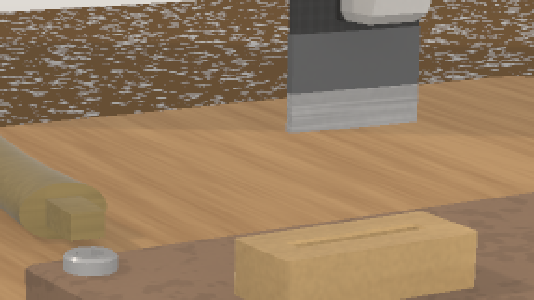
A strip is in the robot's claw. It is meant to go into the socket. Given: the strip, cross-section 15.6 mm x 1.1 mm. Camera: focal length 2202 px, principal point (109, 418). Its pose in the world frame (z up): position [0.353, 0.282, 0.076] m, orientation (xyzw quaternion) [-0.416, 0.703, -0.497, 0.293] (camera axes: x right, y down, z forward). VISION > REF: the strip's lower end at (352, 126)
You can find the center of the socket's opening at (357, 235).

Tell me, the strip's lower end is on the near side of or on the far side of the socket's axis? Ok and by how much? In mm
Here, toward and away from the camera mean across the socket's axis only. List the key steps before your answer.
Tip at (352, 126), socket at (357, 235)
Gap along the axis ≈ 13.2 mm
Pushed straight in, it lands at (347, 249)
Its miss has a component of 14.5 px to the near side
Scale that way ≈ 2.41 px/mm
Offset = 14.5 / 2.41 = 6.0 mm
Final answer: near side, 6.0 mm
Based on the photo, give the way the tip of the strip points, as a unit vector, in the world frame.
[-0.05, 0.02, -1.00]
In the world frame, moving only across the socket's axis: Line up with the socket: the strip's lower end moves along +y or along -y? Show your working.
Move right ≈ 1.0 mm, along [-0.58, -0.82, 0.00]
Move to the far side ≈ 6.0 mm, along [0.82, -0.58, 0.00]
y: 1.0 × -0.82 + 6.0 × -0.58 = -4.3 mm
Final answer: -y
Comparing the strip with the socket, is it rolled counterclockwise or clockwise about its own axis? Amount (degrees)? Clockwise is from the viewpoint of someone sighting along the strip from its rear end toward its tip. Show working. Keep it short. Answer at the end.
Across its tip, its midline runs from (288, 132) to (413, 121)
Matched to the socket, that would run from (289, 132) to (412, 120)
So it's rolled about 1° clockwise
Final answer: clockwise, 1°
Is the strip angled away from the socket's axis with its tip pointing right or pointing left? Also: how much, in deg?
right, 1°
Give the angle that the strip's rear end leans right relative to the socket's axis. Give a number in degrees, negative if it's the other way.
-1
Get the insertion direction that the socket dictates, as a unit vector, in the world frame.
[0.00, 0.00, -1.00]
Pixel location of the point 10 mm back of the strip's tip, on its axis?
(354, 29)
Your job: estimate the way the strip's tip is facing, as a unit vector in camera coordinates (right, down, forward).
[0.00, 0.96, 0.29]
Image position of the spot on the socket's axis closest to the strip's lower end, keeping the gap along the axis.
(362, 115)
